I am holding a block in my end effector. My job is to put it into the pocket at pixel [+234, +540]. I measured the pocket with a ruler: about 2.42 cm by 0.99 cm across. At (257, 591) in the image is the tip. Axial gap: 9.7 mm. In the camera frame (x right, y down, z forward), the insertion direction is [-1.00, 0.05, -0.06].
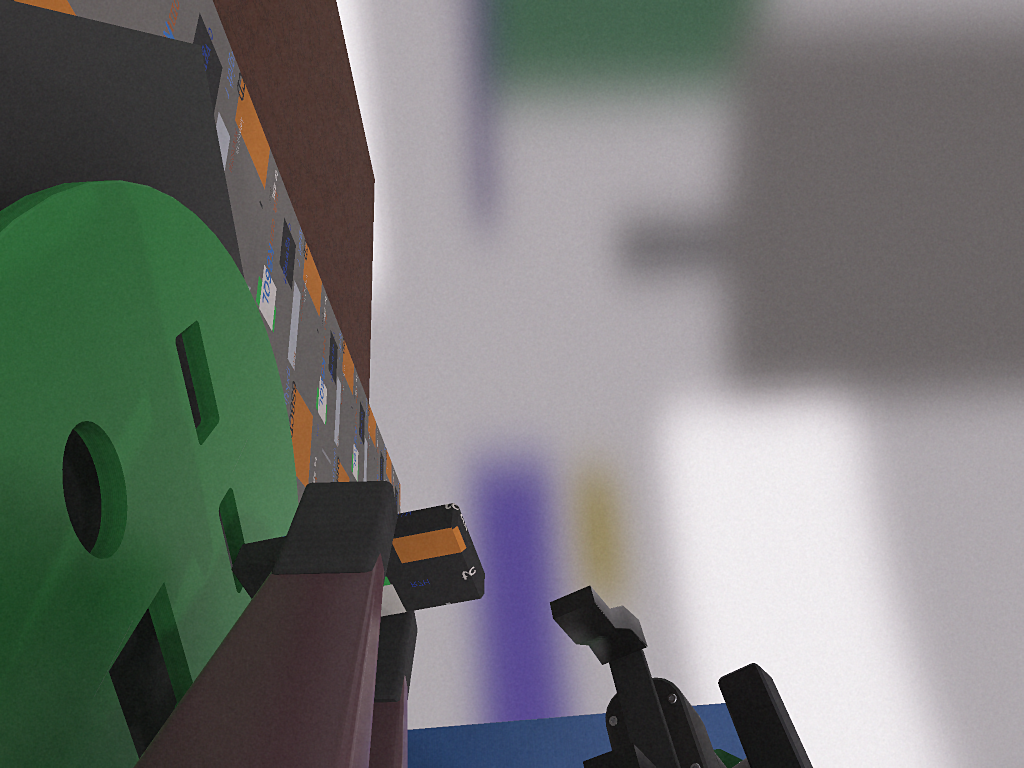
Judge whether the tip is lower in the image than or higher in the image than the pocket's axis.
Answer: lower
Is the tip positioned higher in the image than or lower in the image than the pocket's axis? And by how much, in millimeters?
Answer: lower, 10.9 mm
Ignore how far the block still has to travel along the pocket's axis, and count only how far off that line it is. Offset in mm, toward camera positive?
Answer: 13.6 mm
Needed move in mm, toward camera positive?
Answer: -13.6 mm
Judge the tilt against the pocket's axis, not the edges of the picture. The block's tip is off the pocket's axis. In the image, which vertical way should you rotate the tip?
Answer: Up
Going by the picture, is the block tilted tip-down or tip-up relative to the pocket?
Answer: tip-down
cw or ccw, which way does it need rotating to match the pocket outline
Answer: cw
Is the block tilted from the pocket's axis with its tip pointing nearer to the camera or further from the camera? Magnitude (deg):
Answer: further, 12°
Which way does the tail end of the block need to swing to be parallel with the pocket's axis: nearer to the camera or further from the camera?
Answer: further
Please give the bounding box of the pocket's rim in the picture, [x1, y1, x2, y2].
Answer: [217, 484, 250, 597]
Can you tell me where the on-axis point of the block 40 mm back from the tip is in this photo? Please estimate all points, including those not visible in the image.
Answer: (442, 556)
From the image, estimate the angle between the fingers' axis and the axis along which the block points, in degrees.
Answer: 91°
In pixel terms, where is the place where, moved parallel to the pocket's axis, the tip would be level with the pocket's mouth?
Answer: (209, 594)
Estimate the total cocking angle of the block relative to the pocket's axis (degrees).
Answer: 13°
